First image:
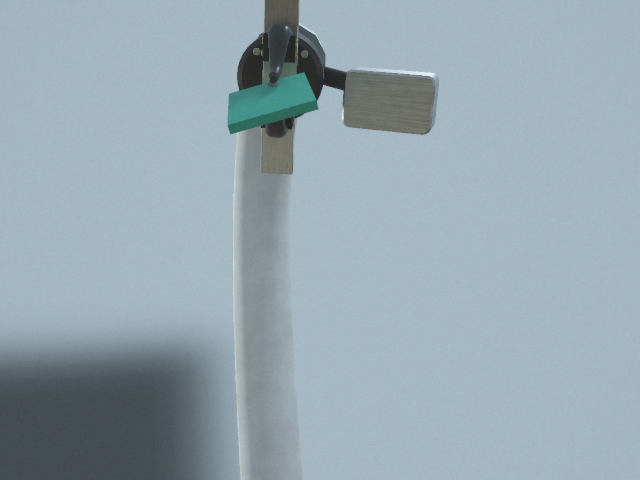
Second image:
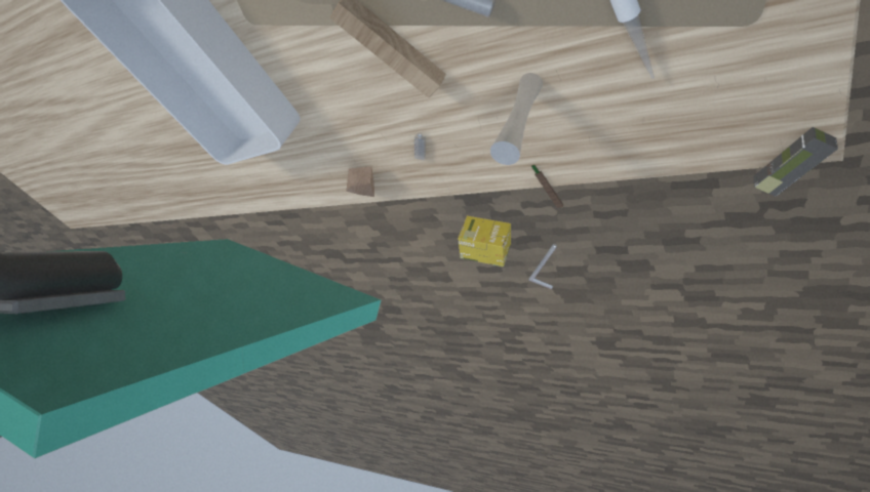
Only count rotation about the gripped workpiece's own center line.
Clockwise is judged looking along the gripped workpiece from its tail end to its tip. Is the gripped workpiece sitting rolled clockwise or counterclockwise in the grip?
Clockwise
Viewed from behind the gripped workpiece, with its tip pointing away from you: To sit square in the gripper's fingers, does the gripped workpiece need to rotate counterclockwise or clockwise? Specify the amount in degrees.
Counterclockwise, 18°
